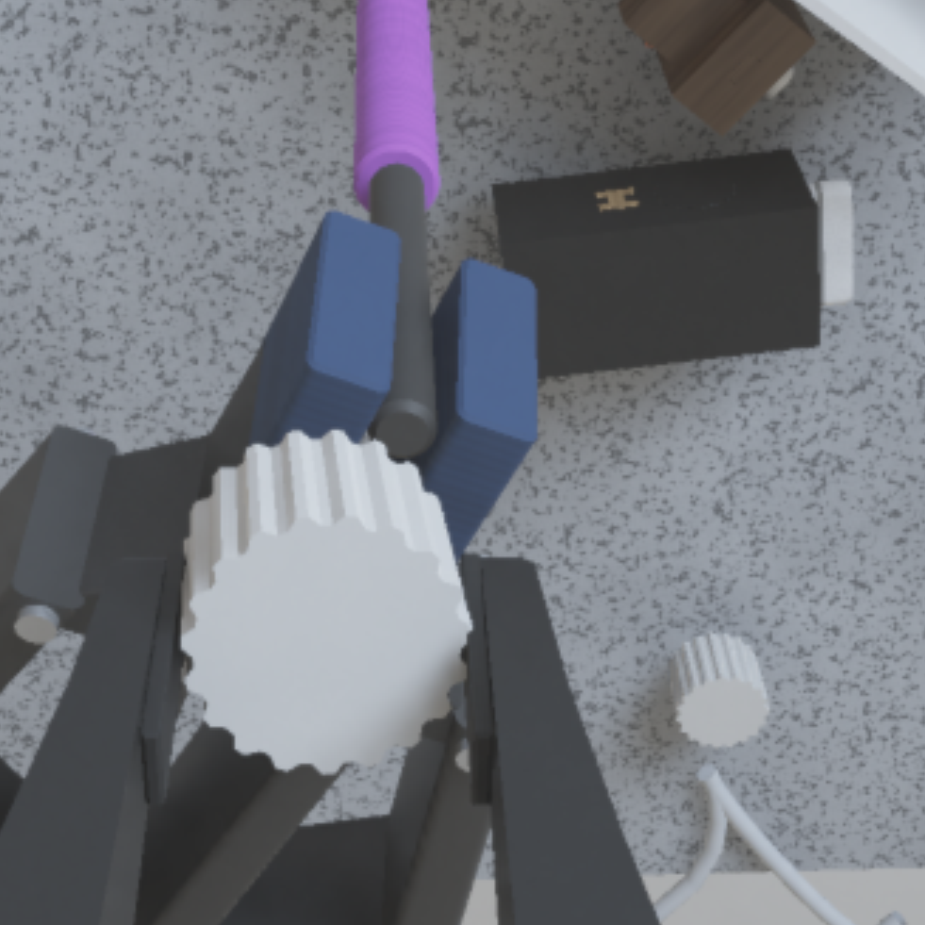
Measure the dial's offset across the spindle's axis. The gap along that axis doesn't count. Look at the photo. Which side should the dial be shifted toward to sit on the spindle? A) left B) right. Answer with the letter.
B

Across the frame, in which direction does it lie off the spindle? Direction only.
left

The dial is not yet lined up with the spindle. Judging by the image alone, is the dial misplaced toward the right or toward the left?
Toward the left

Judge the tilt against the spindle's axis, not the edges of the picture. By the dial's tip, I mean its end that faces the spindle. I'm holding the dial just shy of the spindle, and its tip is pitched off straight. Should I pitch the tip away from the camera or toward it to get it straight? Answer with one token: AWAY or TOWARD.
TOWARD

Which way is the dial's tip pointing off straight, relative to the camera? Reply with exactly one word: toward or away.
away

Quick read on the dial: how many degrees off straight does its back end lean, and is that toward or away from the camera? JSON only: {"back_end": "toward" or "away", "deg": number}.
{"back_end": "toward", "deg": 10}

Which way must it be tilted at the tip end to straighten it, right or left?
right

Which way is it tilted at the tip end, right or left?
left

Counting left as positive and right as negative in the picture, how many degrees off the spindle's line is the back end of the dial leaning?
-5°
